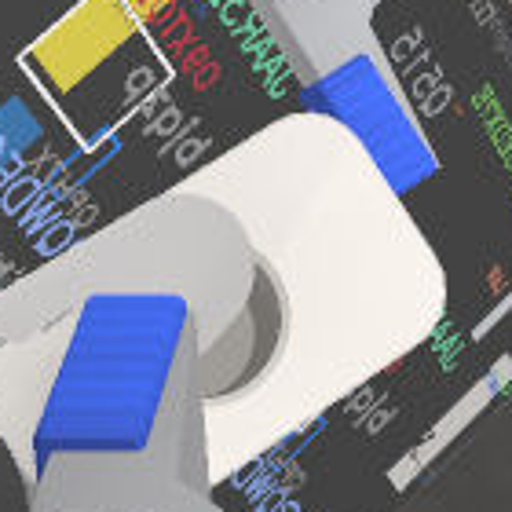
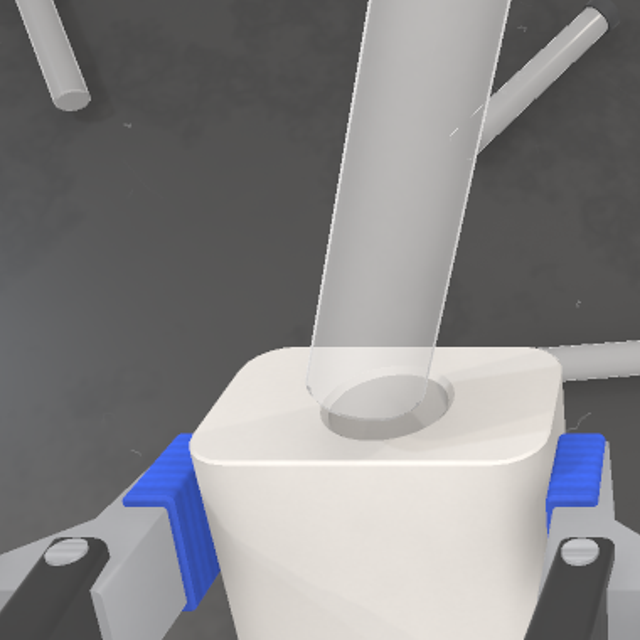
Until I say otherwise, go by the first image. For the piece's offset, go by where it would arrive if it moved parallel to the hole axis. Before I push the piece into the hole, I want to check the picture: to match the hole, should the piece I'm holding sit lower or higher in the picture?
lower

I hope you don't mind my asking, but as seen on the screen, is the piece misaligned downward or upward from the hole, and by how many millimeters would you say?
Upward, 6 mm

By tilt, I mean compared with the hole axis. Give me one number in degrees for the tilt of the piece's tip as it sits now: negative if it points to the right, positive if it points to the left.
-10.9°

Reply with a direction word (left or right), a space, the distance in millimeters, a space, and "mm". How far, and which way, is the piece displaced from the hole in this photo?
left 3 mm

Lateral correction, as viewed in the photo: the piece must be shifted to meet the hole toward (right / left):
Right

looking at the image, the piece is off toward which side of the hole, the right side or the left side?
the left side

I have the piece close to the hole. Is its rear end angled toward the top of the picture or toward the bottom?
Bottom
